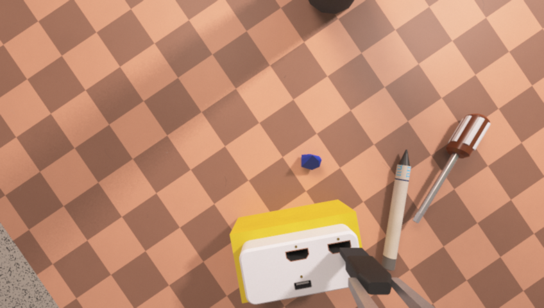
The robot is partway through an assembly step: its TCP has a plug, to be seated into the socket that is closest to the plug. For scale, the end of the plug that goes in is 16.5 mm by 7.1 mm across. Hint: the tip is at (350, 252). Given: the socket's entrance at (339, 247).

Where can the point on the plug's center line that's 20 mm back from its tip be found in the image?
(361, 266)

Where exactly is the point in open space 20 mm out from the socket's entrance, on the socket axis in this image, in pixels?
(349, 260)

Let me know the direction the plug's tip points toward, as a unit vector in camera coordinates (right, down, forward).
[0.00, 0.00, 1.00]

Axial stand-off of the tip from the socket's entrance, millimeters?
6 mm

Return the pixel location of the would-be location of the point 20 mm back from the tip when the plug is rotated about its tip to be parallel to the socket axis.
(362, 266)

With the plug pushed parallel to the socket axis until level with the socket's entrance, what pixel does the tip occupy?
(347, 248)

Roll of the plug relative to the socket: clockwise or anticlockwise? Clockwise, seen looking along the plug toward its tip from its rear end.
Clockwise

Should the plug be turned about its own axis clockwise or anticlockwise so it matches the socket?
Anticlockwise

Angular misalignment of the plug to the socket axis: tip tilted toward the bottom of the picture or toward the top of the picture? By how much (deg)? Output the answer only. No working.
0.0 deg

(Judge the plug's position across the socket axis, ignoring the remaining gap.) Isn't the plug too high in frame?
No

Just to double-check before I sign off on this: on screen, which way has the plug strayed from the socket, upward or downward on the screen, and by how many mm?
Downward, 1 mm
